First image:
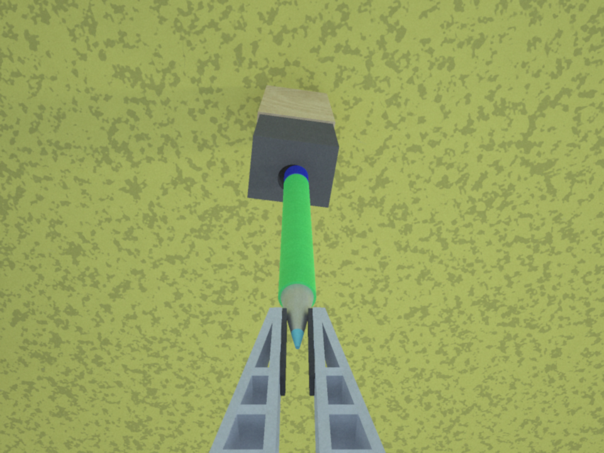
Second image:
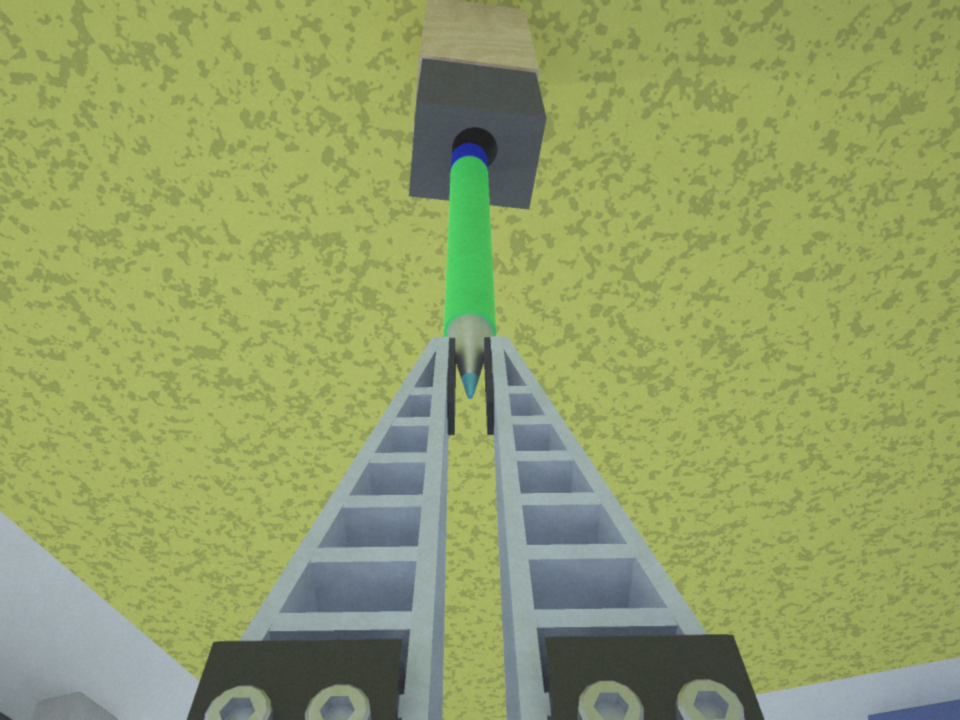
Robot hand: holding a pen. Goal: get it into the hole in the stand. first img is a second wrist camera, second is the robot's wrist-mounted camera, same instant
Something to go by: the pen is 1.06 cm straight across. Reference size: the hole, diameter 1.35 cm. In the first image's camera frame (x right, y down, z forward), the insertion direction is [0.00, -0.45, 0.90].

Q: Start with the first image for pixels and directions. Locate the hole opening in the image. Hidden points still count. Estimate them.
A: (292, 178)
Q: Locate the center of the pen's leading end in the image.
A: (296, 175)
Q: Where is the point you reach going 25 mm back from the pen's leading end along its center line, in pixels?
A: (296, 199)
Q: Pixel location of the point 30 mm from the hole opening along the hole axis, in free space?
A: (291, 205)
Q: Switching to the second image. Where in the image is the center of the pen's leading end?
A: (469, 159)
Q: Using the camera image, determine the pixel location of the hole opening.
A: (474, 149)
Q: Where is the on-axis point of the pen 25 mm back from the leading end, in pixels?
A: (469, 195)
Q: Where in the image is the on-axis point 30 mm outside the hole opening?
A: (476, 195)
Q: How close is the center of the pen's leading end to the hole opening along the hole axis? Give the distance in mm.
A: 2.1 mm
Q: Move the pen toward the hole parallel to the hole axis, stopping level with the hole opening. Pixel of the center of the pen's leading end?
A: (469, 156)
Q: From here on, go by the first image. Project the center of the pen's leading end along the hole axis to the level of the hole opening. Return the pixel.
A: (296, 174)
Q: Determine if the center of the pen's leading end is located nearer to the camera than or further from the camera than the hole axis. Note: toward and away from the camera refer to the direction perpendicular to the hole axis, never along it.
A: nearer
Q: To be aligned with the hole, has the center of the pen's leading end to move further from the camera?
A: yes
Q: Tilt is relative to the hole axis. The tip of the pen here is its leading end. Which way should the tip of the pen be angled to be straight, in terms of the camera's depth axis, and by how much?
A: Away from the camera, 2°
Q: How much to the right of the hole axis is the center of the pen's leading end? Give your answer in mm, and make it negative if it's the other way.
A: 1.6
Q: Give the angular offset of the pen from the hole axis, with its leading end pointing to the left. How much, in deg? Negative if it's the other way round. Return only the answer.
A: 0
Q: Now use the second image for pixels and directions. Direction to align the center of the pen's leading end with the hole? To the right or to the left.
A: right
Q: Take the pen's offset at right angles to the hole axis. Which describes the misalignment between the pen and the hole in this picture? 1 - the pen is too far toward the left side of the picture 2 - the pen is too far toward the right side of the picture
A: 1
